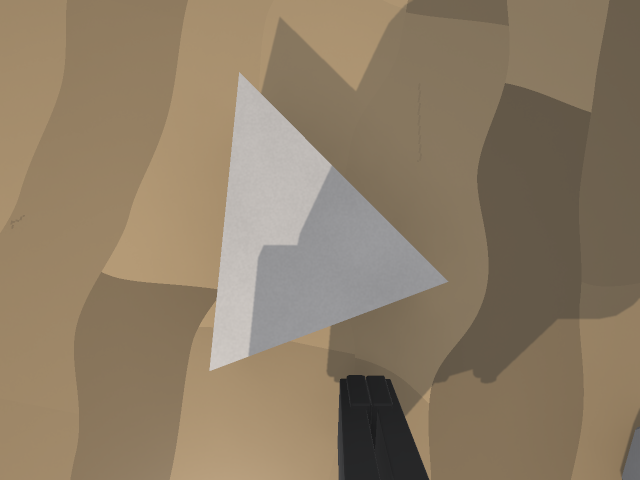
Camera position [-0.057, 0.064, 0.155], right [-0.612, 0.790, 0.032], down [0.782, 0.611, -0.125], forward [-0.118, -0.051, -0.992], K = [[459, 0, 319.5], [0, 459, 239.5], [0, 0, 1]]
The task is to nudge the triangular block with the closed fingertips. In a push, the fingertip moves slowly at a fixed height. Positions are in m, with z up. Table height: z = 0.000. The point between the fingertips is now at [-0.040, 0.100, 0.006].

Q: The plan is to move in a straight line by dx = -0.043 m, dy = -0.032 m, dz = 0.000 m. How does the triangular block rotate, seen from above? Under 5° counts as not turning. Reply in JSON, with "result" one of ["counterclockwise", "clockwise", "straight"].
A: {"result": "counterclockwise"}

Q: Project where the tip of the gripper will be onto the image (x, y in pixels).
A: [365, 244]

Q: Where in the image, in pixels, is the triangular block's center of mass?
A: [300, 245]
